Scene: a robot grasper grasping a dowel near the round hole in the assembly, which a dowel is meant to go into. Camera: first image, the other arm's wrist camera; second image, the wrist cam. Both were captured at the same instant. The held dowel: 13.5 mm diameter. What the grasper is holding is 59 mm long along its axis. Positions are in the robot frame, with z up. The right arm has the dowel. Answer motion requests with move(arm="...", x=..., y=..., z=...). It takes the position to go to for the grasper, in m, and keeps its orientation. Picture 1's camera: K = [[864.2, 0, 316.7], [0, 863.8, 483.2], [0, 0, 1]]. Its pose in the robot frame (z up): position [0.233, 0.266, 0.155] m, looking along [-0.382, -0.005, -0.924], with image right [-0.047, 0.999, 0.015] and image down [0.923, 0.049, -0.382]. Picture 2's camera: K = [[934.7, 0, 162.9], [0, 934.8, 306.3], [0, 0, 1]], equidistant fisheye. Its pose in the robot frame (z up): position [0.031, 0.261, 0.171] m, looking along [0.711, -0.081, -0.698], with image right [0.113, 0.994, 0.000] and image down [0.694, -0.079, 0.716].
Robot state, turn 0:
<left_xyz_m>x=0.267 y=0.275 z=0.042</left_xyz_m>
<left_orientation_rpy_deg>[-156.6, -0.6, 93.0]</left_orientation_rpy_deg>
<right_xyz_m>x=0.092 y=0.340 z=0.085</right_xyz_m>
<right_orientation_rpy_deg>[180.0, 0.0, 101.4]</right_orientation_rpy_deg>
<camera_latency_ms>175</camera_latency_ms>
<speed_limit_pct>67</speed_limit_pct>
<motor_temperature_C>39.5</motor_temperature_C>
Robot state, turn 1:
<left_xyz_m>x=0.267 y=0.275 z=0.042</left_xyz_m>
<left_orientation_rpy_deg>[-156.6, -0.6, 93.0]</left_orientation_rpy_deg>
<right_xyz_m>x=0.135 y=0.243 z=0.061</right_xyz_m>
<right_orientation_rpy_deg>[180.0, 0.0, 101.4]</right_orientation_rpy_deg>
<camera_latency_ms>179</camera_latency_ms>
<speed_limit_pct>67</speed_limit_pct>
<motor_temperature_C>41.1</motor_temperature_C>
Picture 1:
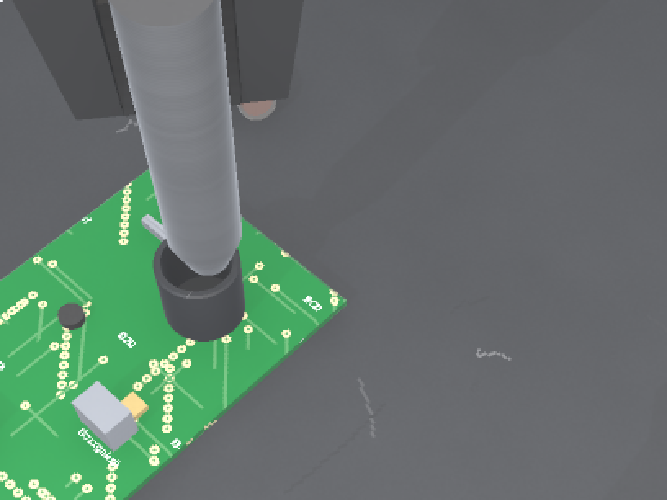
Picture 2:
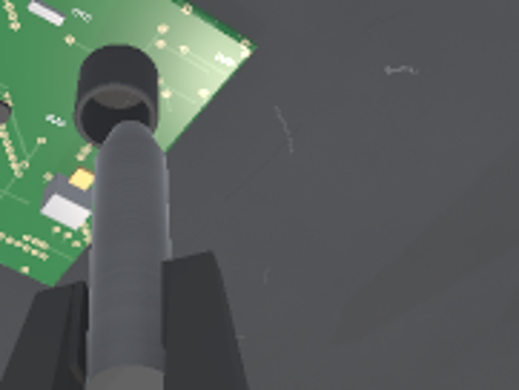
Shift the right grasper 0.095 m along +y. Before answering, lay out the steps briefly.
Now at x=0.135 y=0.243 z=0.061
Move by x=0.000 y=0.095 z=0.000
x: 0.135 + 0.000 = 0.135
y: 0.243 + 0.095 = 0.338
z: 0.061 + 0.000 = 0.061
=> move(arm="right", x=0.135, y=0.338, z=0.061)
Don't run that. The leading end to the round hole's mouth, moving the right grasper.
move(arm="right", x=0.133, y=0.240, z=0.057)
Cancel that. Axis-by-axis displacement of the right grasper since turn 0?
x=0.043 y=-0.097 z=-0.024
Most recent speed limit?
67%
